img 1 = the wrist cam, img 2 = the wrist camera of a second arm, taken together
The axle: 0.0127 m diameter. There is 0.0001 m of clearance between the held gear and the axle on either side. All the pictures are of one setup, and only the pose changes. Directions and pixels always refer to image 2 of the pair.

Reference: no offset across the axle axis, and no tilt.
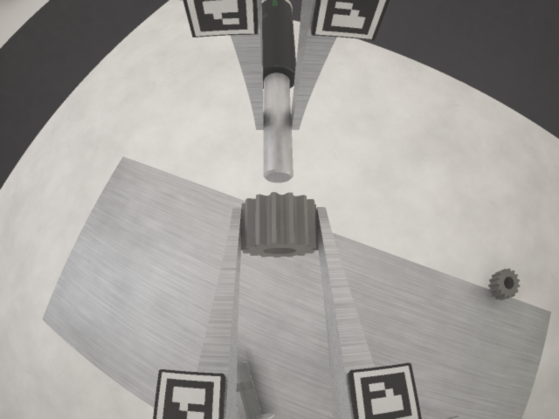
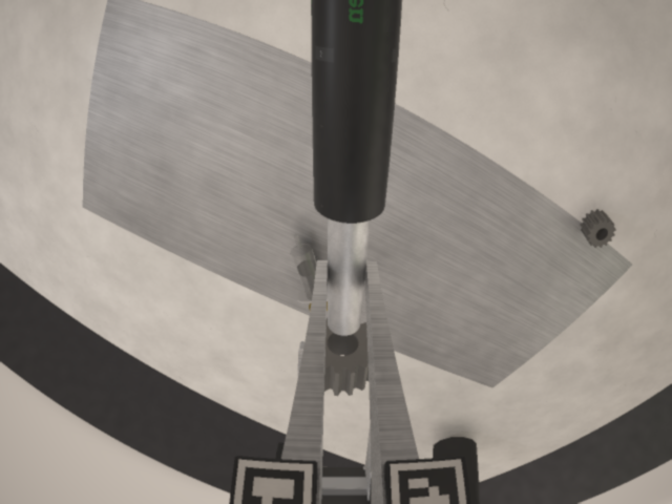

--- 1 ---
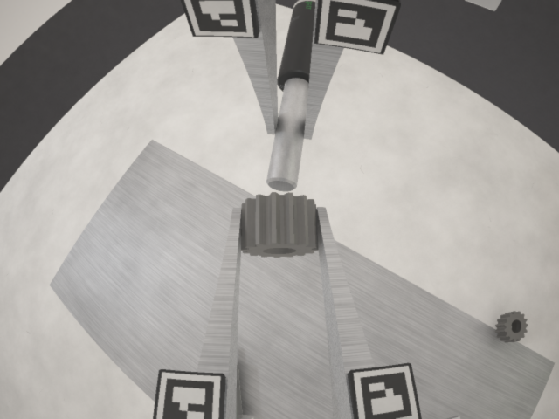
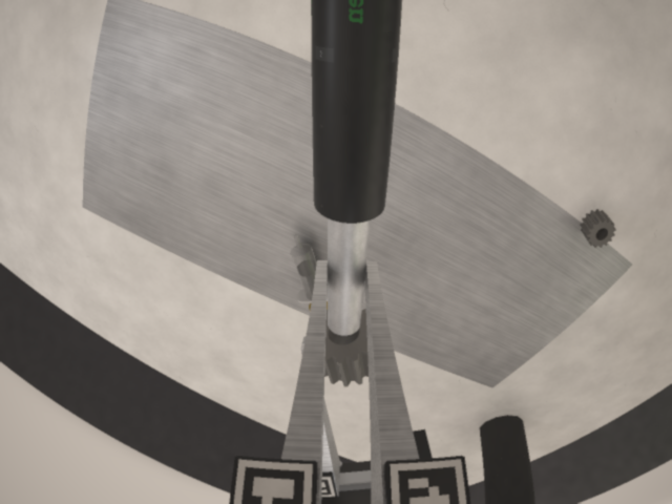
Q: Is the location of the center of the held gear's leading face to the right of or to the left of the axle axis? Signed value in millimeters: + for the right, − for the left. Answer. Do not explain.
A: 0
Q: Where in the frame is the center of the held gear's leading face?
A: (343, 332)
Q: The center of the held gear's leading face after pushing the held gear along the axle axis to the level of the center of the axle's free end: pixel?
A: (344, 319)
